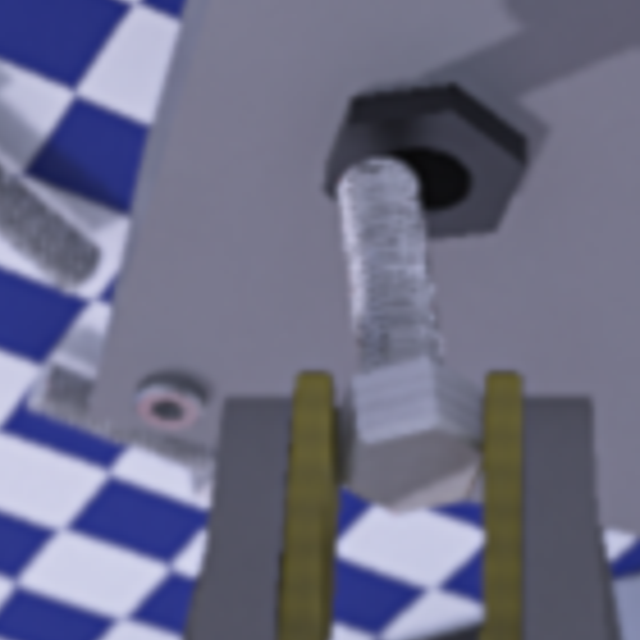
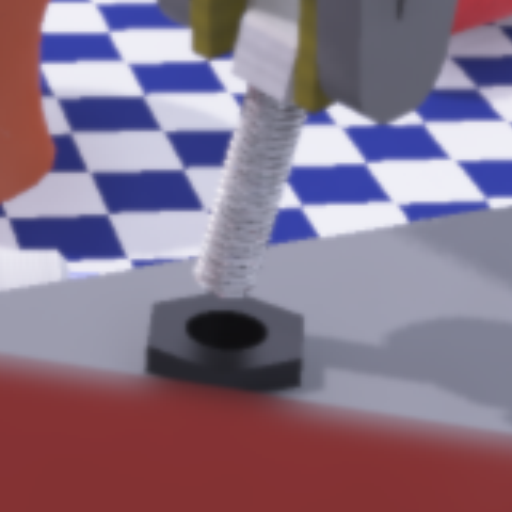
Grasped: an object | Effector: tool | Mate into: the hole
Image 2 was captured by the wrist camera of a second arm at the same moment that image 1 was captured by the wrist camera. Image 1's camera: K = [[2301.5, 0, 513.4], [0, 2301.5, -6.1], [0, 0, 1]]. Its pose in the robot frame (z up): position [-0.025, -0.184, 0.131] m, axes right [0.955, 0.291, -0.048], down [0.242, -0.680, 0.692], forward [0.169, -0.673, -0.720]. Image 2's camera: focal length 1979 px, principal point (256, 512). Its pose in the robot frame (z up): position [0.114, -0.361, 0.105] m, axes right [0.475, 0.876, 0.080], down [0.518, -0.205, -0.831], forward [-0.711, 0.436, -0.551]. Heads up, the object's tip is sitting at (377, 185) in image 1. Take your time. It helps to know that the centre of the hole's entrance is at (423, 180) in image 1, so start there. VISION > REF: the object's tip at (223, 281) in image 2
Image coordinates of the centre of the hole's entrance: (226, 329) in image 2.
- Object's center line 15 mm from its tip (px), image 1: (401, 367)
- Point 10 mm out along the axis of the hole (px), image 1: (411, 302)
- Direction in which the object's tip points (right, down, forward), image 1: [-0.14, -0.64, 0.75]
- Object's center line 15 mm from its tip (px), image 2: (273, 111)
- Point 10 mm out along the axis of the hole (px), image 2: (236, 210)
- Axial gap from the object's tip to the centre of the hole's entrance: 2 mm
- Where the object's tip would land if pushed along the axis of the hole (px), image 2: (221, 309)
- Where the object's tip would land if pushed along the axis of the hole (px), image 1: (381, 156)
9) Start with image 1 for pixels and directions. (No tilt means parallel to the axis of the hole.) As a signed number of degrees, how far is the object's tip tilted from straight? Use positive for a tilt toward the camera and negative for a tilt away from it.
-5°
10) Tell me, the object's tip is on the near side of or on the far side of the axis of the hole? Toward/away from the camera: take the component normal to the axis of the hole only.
Near side
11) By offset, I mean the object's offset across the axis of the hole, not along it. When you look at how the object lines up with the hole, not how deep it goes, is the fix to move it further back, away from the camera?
Yes
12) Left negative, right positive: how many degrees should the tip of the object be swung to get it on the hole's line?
10°
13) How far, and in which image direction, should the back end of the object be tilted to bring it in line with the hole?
10° to the left
